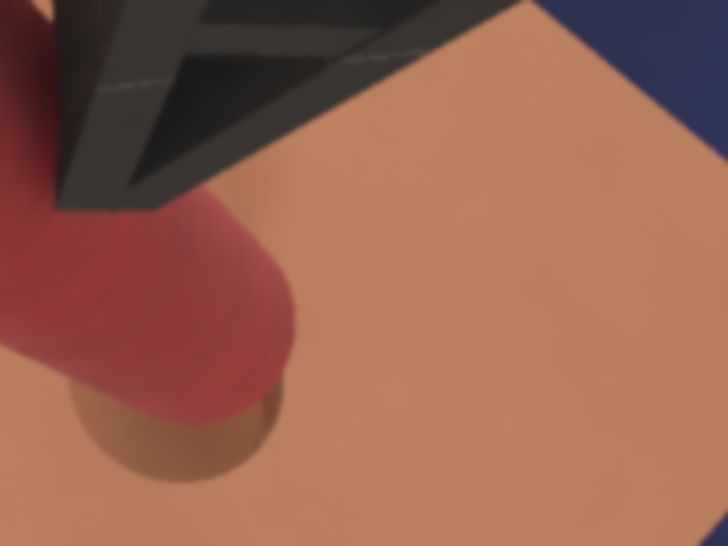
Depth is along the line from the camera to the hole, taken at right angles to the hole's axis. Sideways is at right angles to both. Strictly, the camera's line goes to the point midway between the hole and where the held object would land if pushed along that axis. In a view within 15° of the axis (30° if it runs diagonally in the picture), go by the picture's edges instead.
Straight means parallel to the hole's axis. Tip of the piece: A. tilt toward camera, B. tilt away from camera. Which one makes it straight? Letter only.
A
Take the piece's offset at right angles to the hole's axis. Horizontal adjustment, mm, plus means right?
1 mm
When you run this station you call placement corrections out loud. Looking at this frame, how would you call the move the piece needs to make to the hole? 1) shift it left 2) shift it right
2
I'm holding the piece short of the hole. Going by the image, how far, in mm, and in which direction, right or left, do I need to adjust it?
1 mm, right
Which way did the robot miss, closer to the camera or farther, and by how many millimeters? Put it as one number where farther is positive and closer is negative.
+1 mm
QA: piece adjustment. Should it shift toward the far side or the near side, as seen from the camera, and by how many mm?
Near side, 1 mm
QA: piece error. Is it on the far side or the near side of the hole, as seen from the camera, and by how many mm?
Far side, 1 mm
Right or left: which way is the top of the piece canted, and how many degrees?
Left, 12 degrees
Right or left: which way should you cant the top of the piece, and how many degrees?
Right, 12 degrees
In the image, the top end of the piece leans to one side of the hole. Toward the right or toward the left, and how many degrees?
Toward the left, 12°
